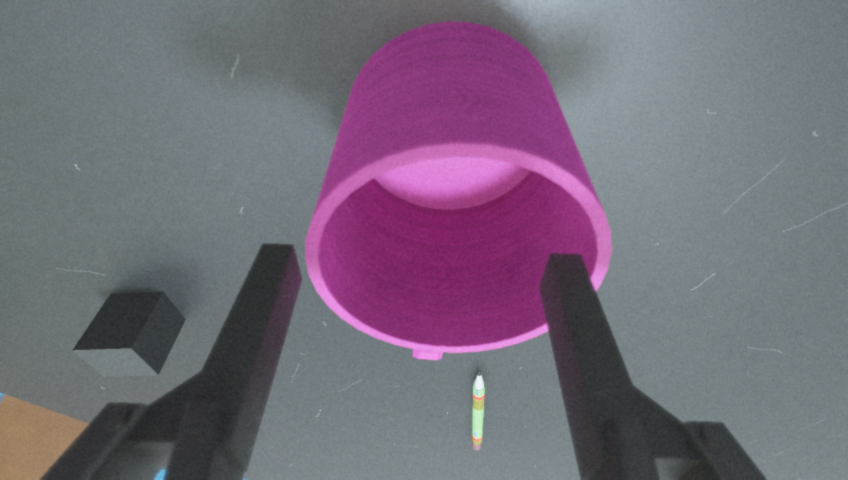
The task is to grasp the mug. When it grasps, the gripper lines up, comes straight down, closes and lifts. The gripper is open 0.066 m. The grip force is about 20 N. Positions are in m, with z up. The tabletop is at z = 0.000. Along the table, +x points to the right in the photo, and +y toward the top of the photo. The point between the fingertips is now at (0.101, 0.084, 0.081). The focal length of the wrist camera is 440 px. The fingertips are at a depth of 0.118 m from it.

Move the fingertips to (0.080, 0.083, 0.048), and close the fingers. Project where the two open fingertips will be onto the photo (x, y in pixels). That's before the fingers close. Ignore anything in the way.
(257, 189) and (460, 196)

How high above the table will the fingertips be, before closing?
0.048 m

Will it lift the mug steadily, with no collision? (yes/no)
yes

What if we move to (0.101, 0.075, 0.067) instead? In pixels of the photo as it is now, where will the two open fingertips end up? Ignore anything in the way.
(314, 251) and (530, 258)

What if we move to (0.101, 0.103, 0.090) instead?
(271, 234) and (567, 244)

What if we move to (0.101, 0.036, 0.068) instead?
(332, 325) and (512, 331)
